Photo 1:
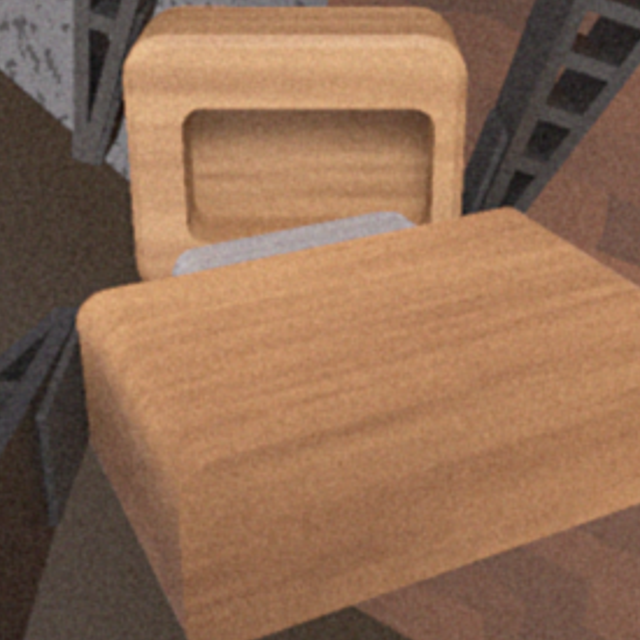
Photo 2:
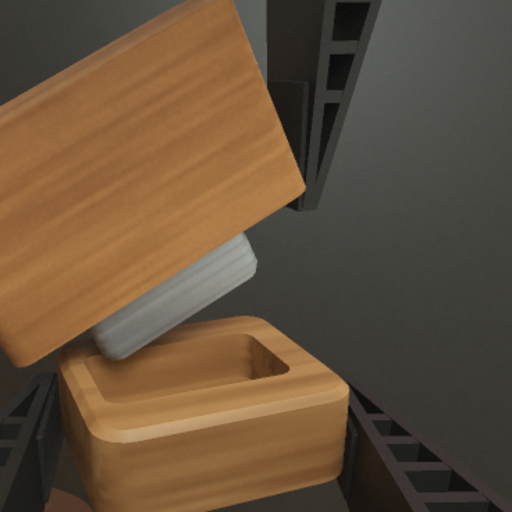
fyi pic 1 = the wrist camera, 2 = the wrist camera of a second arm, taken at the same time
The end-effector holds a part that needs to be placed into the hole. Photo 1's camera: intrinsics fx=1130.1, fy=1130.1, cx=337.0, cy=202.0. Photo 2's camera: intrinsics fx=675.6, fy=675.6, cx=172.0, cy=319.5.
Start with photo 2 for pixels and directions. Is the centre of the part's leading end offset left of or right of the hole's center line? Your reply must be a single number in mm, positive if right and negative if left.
-2.2
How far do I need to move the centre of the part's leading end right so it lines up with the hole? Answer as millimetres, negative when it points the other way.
2.2
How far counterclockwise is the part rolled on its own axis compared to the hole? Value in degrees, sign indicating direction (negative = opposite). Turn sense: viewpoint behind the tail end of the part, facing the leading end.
0
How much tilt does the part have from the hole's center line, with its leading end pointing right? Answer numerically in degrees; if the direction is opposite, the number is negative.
25
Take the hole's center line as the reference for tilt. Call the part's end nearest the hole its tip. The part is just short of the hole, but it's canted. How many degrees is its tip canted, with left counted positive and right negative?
-25°
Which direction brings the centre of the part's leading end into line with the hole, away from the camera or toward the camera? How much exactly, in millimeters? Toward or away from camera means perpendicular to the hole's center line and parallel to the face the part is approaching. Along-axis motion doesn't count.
Toward, 12.9 mm
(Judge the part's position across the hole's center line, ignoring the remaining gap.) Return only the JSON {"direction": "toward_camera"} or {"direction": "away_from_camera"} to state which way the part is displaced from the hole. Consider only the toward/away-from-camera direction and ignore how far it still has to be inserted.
{"direction": "away_from_camera"}
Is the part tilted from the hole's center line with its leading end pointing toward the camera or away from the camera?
Away
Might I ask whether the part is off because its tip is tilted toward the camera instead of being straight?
No
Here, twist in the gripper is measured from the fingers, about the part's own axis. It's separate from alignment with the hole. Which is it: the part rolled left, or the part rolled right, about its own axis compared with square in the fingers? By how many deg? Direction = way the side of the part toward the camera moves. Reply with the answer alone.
Left, 1 degree
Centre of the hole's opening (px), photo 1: (308, 177)
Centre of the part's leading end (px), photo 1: (290, 292)
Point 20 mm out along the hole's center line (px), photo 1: (304, 244)
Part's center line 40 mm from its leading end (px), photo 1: (456, 464)
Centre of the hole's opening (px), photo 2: (185, 364)
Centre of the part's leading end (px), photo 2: (172, 301)
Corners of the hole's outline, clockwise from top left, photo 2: (81, 357), (246, 331), (295, 372), (107, 406)
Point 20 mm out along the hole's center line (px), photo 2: (183, 250)
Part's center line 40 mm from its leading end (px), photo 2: (61, 99)
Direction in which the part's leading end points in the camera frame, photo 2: [0.43, 0.77, 0.46]
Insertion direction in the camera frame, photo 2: [0.02, 0.93, 0.37]
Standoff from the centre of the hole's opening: 6.8 mm
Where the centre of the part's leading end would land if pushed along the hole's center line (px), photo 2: (172, 335)
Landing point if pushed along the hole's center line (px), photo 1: (292, 268)
